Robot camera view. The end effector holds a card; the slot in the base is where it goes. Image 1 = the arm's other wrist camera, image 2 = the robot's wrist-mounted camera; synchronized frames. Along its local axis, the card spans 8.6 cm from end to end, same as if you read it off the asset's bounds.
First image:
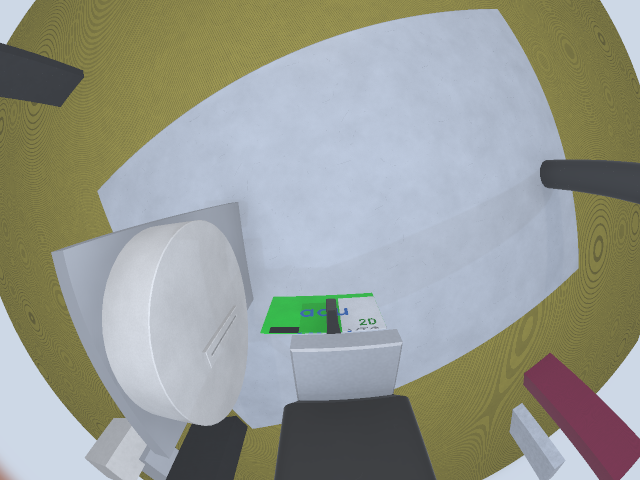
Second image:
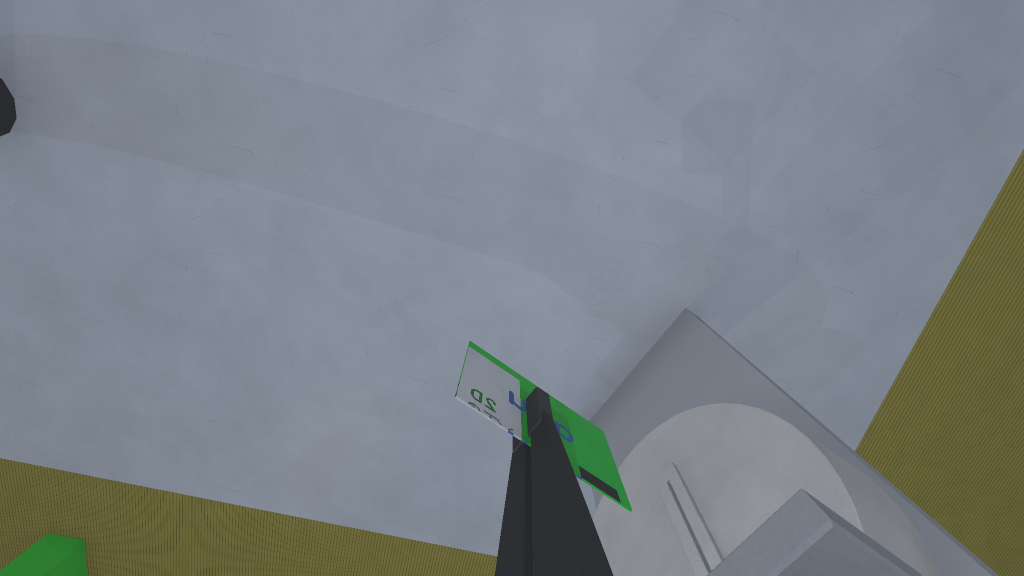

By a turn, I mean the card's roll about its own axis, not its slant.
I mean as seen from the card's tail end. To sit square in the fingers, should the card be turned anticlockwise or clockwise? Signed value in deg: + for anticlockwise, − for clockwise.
0

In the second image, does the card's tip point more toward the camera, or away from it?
away
